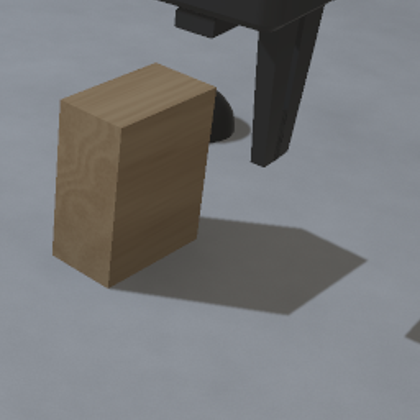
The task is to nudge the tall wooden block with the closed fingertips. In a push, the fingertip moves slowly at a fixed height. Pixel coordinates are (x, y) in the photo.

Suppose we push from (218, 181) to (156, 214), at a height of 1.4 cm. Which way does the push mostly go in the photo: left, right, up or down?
left

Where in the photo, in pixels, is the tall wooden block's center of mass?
(132, 173)

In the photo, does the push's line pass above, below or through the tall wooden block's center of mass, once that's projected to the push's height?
Below it

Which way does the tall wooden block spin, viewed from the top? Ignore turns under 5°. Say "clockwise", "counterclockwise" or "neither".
clockwise
